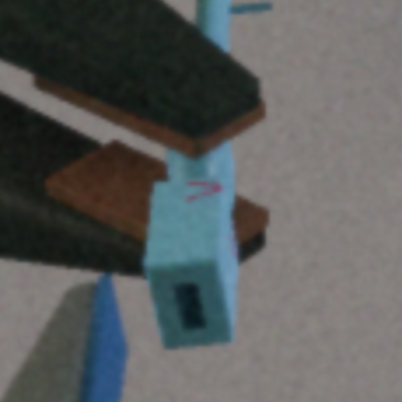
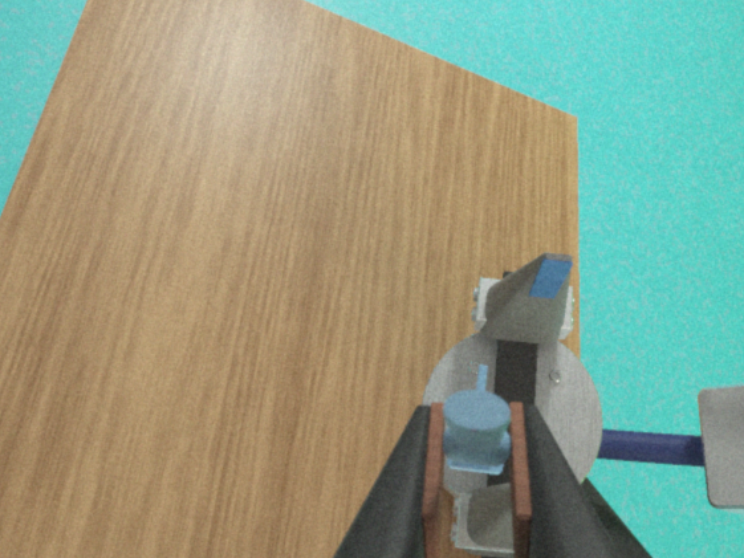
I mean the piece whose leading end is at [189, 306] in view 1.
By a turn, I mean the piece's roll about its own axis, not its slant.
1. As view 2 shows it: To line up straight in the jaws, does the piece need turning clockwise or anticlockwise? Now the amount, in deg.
Anticlockwise, 7°
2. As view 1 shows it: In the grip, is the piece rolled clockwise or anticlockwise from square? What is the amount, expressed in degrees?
Anticlockwise, 7°
